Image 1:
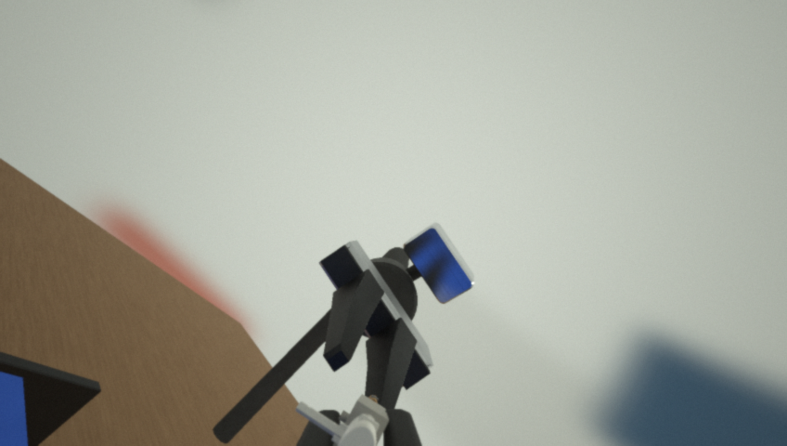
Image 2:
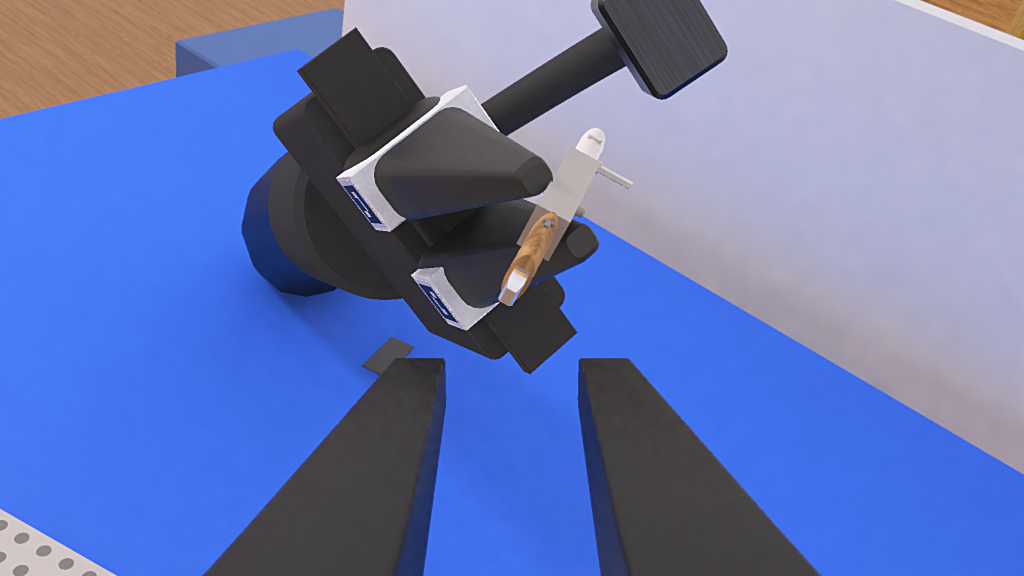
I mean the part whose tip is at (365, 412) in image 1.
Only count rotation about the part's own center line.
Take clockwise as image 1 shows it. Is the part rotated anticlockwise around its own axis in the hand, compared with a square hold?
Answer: No
